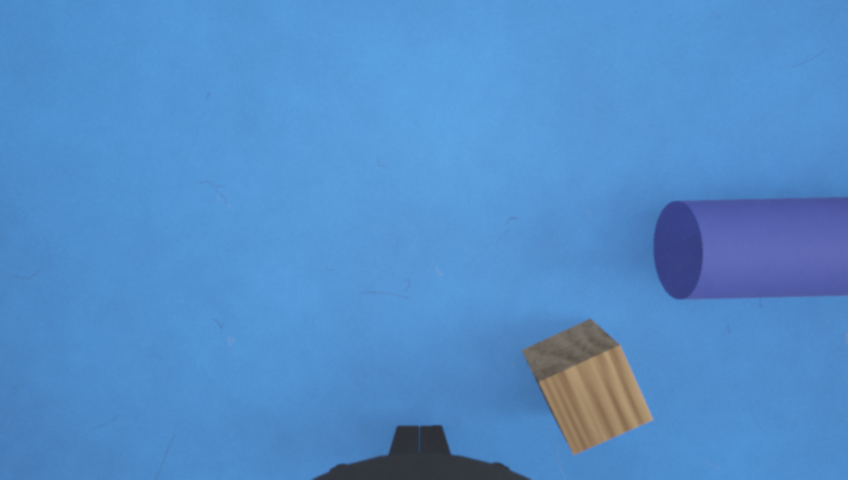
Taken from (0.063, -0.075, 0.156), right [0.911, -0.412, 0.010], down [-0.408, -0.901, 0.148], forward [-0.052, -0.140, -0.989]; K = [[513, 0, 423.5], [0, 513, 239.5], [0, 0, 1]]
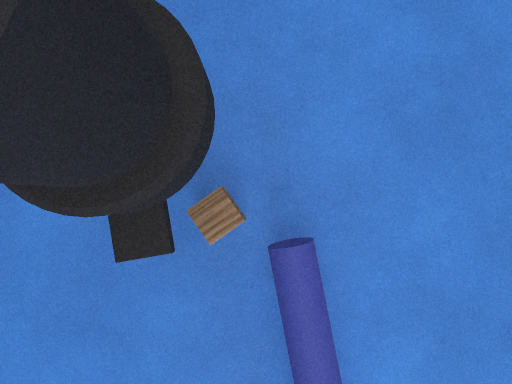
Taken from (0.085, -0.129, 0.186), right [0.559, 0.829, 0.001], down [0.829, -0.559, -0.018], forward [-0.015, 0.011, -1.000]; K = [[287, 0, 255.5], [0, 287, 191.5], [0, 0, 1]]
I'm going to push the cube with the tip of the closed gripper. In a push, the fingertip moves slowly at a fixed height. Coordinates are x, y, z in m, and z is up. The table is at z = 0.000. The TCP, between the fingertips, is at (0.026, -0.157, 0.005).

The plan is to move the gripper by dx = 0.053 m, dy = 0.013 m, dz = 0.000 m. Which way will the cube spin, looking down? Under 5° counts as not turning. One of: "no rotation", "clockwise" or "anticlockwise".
clockwise
